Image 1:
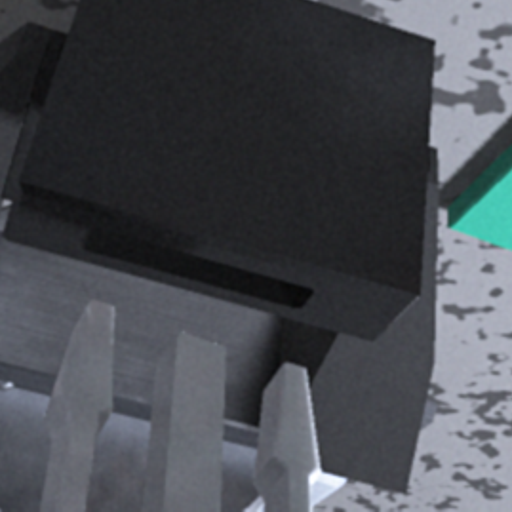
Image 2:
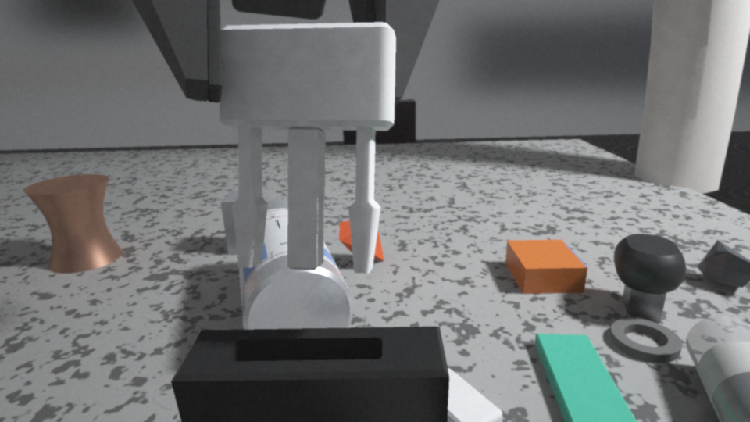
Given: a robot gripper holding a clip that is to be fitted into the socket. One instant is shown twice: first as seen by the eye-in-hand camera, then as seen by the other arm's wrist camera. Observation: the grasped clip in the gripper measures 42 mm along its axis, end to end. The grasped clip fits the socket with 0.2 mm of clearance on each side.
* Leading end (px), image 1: (191, 351)
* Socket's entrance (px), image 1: (197, 269)
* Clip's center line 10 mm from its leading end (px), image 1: (185, 435)
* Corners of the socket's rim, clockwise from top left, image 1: (87, 225), (316, 289), (300, 310), (77, 248)
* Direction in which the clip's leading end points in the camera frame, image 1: [-0.03, -0.52, 0.85]
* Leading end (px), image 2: (306, 267)
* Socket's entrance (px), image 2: (307, 349)
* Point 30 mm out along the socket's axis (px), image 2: (290, 192)
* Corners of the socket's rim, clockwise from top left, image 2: (236, 339), (382, 337), (382, 359), (227, 361)
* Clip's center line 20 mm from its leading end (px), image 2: (307, 157)
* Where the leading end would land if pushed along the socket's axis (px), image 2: (311, 324)
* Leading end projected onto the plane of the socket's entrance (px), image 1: (213, 241)

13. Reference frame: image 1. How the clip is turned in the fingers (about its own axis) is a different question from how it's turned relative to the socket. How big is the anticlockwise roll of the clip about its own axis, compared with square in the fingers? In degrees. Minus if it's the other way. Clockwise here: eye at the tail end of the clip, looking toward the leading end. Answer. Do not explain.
-28

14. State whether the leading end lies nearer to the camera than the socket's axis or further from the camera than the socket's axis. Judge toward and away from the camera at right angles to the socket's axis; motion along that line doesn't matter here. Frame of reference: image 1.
Nearer

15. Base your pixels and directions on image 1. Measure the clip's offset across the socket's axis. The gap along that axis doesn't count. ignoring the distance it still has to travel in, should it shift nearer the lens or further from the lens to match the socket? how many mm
further from the lens, 7.0 mm

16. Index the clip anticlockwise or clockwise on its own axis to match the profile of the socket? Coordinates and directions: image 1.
Anticlockwise

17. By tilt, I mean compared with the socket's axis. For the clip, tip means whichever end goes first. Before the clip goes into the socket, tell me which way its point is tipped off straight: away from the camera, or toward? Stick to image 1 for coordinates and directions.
Away

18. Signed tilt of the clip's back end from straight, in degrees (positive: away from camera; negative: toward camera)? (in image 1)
-18°

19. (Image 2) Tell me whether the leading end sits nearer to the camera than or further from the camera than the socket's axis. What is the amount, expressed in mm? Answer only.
7.0 mm further
